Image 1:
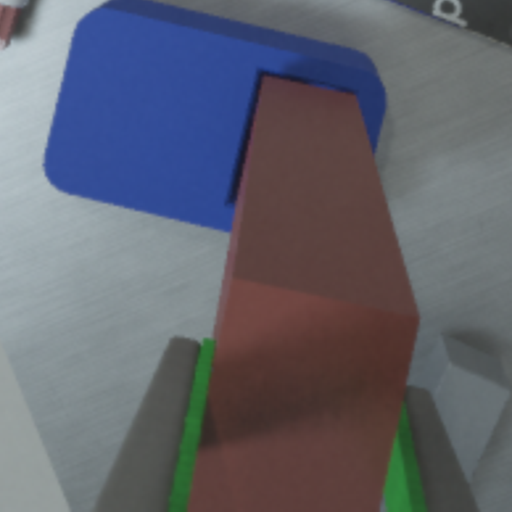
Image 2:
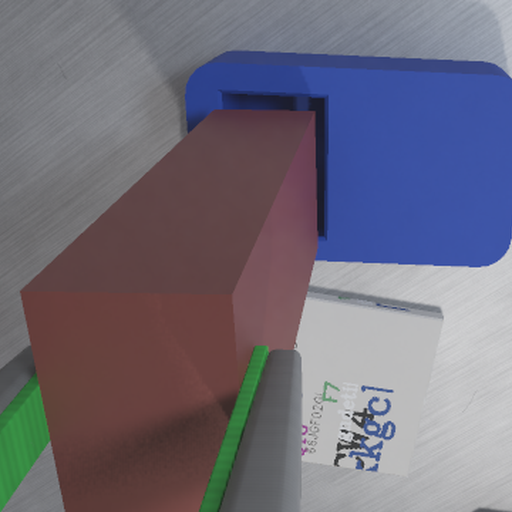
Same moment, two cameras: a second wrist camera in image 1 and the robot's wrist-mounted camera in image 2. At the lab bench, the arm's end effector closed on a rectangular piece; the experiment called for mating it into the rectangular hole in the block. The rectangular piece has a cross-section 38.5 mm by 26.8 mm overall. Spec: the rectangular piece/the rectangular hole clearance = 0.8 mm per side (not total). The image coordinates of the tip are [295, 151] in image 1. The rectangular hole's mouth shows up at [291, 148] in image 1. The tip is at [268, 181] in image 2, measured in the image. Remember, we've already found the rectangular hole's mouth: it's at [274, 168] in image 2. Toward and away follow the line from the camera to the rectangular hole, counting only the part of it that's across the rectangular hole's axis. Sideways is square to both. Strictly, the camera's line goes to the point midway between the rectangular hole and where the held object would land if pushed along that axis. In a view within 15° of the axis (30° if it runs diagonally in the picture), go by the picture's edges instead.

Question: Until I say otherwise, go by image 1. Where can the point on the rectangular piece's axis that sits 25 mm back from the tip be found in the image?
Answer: [295, 182]

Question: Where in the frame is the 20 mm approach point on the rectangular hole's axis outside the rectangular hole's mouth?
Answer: [291, 172]

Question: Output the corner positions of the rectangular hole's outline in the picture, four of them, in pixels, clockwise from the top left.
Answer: [260, 70], [354, 93], [322, 227], [228, 204]

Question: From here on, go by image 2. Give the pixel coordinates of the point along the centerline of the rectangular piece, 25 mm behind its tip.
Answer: [254, 207]

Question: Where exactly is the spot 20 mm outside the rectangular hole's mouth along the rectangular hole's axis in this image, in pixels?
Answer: [264, 187]

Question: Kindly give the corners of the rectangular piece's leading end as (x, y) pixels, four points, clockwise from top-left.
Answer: [214, 109], [314, 111], [317, 247], [225, 245]

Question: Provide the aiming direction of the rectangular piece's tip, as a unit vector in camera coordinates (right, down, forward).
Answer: [0.00, -0.45, 0.90]

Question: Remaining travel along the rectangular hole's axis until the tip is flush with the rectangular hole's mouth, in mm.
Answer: 7.3 mm

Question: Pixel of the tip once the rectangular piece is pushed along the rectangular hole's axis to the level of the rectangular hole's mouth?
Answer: [271, 174]

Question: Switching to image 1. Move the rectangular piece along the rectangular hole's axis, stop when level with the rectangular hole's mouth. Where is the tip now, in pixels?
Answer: [295, 143]

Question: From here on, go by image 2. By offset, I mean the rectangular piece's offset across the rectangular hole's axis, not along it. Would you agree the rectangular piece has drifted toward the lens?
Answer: No

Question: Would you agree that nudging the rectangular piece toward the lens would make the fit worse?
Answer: No

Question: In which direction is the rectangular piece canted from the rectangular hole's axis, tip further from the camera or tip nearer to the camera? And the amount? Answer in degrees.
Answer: 0°
